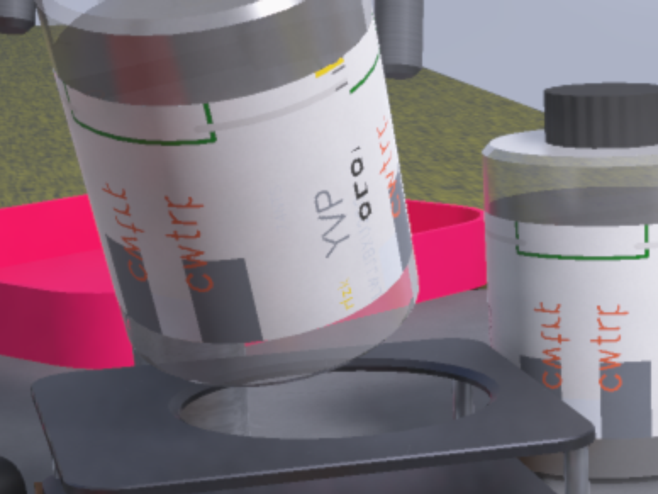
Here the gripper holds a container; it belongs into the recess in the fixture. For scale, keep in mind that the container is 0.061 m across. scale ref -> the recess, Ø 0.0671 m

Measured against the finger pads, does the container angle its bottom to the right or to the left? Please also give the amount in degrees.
right, 20°

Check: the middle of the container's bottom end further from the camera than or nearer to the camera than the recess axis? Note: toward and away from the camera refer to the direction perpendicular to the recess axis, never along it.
nearer

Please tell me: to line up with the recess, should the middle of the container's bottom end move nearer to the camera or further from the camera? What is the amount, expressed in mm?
further, 7.9 mm

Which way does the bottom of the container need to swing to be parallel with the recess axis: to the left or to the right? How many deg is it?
left, 7°

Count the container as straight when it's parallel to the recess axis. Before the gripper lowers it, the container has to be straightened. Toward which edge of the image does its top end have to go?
Right

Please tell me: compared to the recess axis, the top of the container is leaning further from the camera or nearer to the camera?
nearer

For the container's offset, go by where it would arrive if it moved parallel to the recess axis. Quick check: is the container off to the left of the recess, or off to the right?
It's off to the left.

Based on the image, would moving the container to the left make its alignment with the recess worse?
Yes
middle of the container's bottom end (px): [275, 310]
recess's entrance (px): [336, 395]
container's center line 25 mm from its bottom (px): [251, 203]
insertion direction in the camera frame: [0.01, 0.94, 0.34]
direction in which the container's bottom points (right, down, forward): [0.07, 0.76, 0.64]
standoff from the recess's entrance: 20.8 mm
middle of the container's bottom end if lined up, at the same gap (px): [329, 300]
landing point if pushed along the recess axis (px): [282, 407]
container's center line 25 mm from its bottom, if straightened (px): [265, 189]
